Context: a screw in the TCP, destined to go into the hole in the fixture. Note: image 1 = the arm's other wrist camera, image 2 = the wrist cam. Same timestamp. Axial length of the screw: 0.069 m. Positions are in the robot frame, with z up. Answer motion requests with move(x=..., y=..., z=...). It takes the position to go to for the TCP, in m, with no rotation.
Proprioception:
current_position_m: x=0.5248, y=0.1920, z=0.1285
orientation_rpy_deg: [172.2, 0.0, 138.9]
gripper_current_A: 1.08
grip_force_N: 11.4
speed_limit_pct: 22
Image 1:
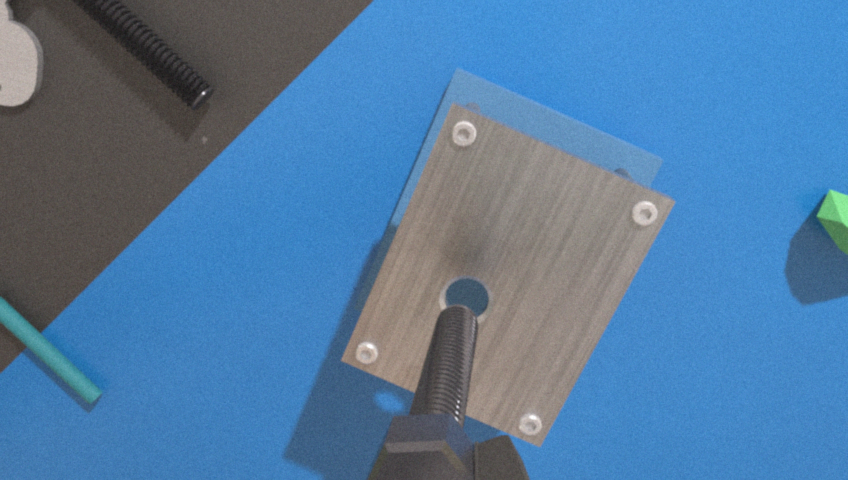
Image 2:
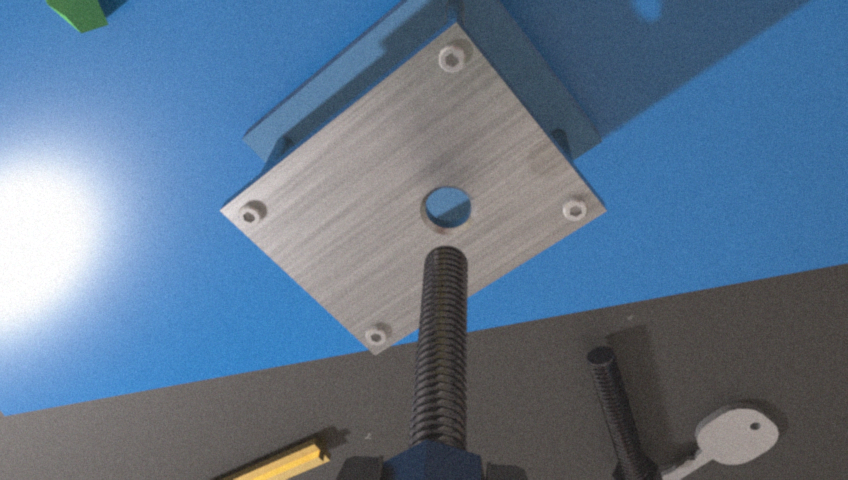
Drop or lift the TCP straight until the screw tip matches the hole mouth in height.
move(x=0.5248, y=0.1920, z=0.1091)
